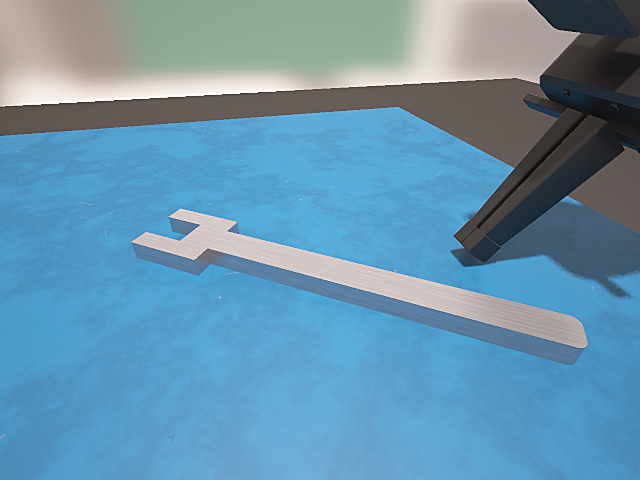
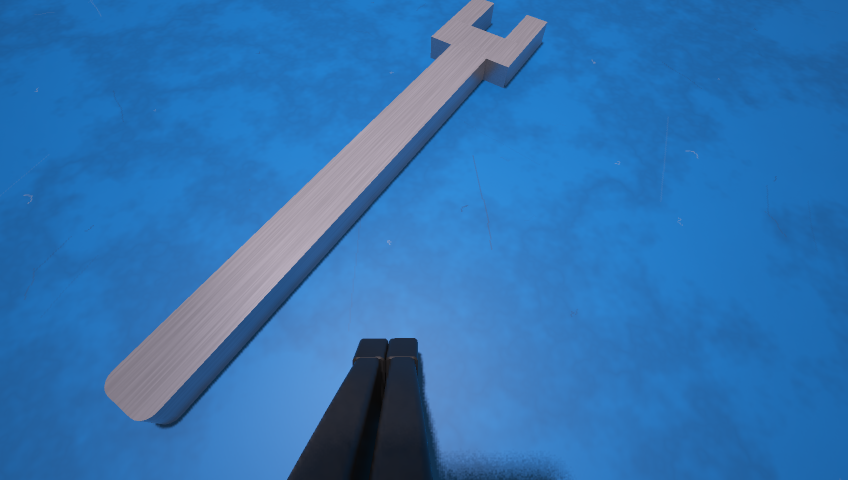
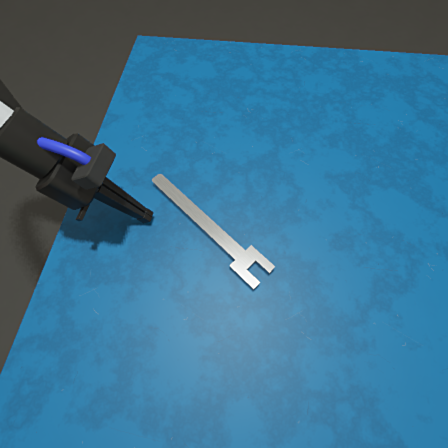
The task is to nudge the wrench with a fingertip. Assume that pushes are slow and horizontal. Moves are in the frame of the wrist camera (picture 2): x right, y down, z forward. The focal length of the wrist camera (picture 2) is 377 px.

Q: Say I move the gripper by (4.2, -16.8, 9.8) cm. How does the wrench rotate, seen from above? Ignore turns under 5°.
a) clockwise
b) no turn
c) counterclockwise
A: c
